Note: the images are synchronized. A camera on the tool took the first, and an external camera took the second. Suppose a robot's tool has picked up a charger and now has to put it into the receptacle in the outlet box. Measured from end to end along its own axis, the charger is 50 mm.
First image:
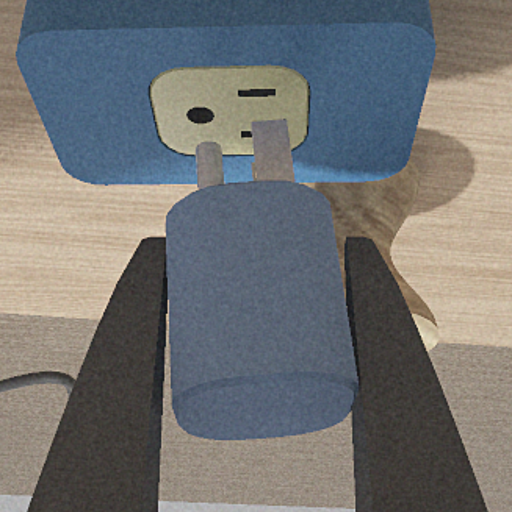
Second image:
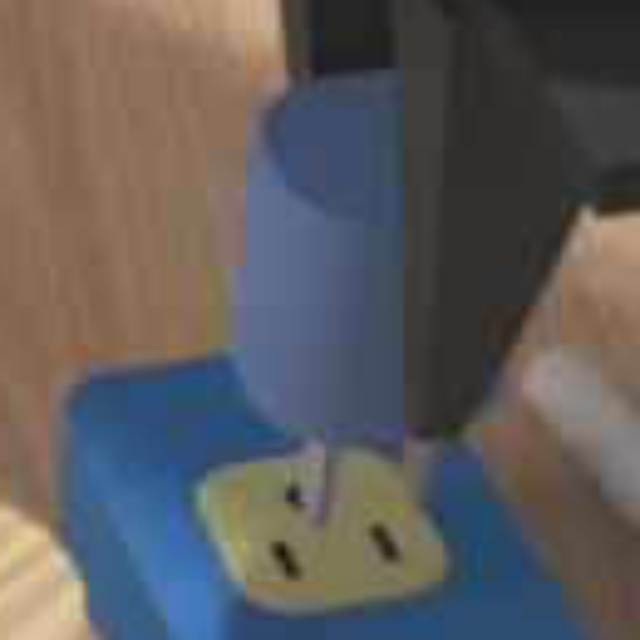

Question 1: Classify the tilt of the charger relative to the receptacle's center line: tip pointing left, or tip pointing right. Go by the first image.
left

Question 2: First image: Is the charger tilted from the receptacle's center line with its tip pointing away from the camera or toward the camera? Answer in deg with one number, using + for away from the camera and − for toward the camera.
0

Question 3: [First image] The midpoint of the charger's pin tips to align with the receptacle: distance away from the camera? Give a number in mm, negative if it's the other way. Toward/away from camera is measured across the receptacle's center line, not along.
2.3

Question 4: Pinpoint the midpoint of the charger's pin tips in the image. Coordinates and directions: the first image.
x=240, y=144

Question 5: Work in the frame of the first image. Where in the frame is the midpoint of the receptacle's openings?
x=230, y=114

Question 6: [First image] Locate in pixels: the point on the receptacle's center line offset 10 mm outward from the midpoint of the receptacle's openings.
x=230, y=157

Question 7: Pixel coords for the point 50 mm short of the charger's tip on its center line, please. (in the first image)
x=265, y=411

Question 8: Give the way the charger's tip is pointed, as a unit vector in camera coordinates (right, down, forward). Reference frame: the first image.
[-0.08, -0.87, 0.49]

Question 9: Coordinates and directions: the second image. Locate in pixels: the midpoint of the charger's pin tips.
x=349, y=477

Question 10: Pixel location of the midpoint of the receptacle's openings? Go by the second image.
x=321, y=526

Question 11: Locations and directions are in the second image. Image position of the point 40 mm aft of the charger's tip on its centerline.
x=388, y=216

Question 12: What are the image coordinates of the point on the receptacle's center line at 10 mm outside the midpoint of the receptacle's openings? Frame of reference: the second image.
x=327, y=461

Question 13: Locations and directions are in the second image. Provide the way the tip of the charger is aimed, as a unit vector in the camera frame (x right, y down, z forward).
[-0.03, 0.68, 0.74]

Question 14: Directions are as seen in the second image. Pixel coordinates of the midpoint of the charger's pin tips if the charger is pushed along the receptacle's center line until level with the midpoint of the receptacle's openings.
x=343, y=533

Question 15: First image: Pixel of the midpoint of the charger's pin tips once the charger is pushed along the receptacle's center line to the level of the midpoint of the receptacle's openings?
x=240, y=107

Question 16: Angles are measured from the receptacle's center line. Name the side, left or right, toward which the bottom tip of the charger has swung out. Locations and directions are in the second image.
left

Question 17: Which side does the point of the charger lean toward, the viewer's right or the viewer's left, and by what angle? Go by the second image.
The viewer's left, 2°
